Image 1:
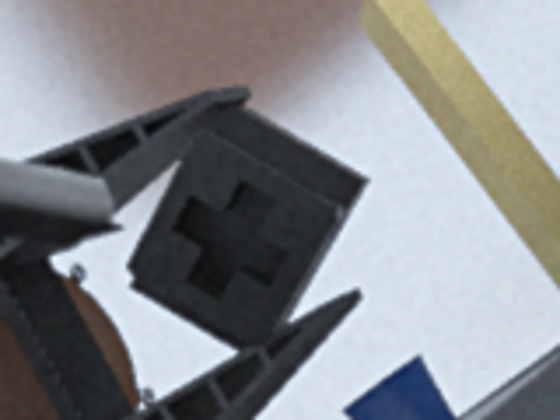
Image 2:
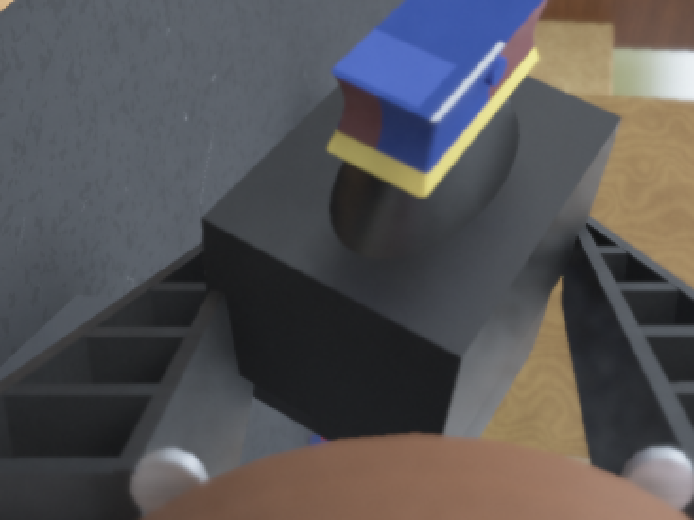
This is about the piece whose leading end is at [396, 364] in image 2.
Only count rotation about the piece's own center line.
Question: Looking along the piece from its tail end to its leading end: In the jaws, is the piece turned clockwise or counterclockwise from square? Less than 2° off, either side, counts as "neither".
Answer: Clockwise
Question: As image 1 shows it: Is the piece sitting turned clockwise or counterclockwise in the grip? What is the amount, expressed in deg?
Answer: Counterclockwise, 30°
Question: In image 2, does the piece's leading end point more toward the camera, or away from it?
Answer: Away
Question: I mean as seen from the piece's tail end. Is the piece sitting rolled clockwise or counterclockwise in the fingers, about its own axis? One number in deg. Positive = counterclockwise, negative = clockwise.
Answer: -30
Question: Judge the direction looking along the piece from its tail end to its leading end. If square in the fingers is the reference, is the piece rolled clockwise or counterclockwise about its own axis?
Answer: Clockwise
